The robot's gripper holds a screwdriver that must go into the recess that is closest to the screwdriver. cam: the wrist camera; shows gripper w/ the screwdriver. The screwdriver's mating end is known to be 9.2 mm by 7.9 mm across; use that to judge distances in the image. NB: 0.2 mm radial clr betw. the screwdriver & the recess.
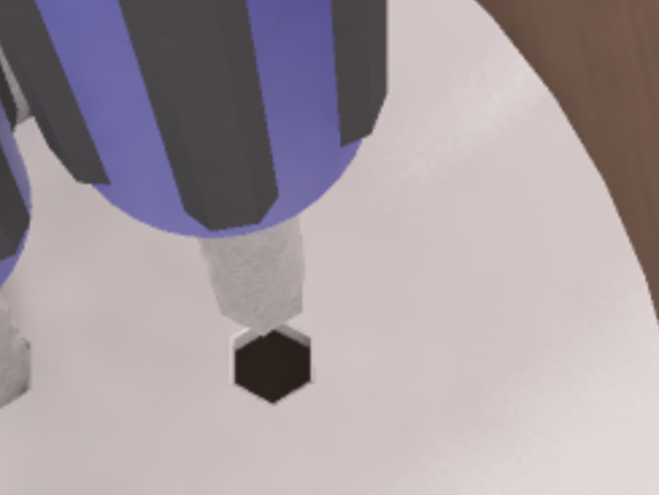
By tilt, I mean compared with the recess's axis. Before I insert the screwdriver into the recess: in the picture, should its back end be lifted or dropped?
Lifted
